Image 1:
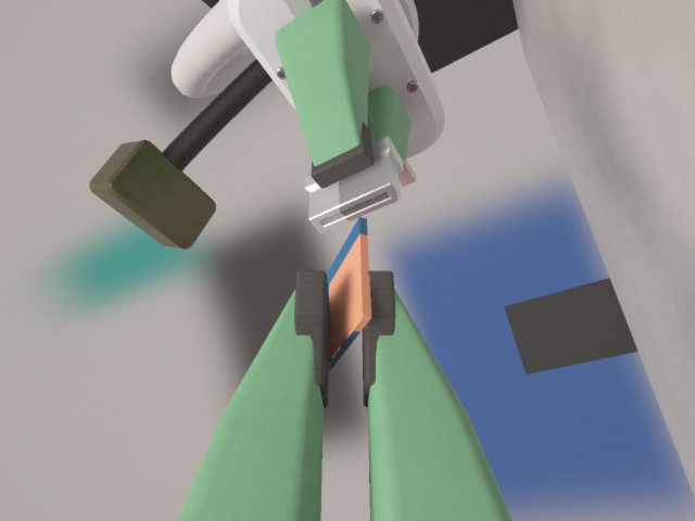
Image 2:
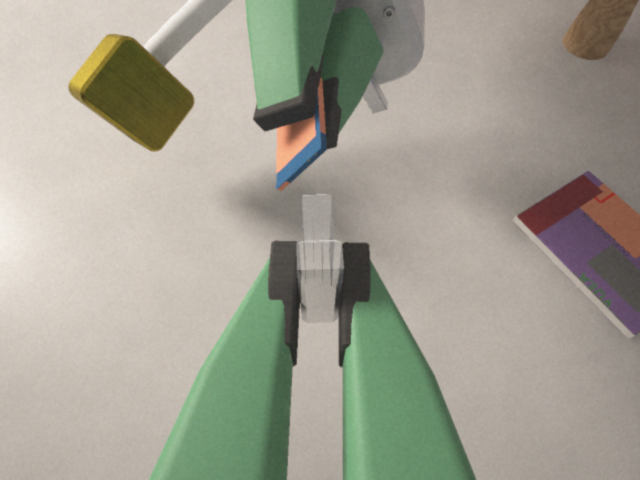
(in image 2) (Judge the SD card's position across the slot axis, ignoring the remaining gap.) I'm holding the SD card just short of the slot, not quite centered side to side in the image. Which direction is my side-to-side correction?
Rightward.
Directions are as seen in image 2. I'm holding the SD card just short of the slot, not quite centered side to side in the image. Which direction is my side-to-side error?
Leftward.
